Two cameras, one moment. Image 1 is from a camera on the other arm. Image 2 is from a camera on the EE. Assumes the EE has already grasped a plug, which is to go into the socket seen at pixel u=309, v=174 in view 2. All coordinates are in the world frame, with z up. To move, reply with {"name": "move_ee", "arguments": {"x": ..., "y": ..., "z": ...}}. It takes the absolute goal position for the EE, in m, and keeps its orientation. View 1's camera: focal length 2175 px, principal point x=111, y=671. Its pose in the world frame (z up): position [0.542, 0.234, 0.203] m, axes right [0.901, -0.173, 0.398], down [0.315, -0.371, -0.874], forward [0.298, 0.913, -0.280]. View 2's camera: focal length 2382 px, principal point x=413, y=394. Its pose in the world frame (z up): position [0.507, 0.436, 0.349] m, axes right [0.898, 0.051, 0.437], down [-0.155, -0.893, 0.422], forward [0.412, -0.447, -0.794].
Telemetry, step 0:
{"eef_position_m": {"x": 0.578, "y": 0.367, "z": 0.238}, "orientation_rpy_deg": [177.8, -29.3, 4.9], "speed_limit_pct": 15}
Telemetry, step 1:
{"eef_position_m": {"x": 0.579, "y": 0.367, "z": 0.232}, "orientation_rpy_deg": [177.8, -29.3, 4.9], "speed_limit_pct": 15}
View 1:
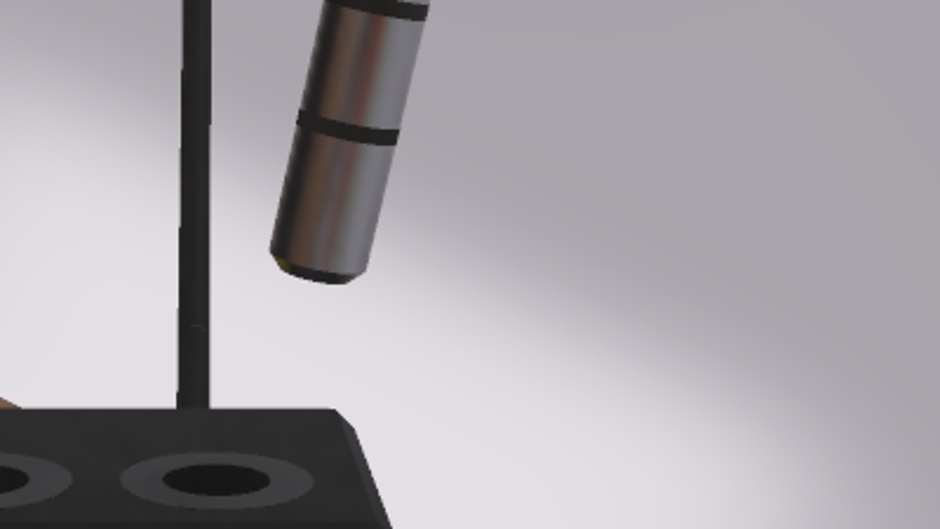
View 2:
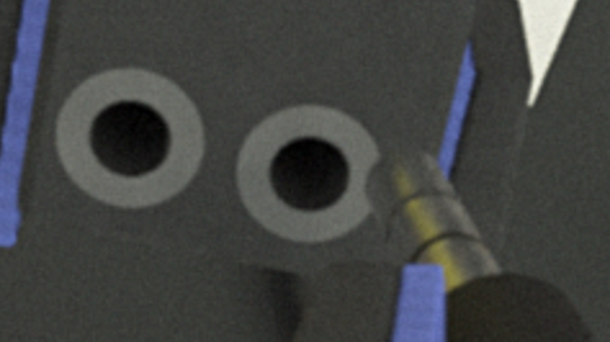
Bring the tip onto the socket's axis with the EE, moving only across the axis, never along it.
{"name": "move_ee", "arguments": {"x": 0.572, "y": 0.363, "z": 0.229}}
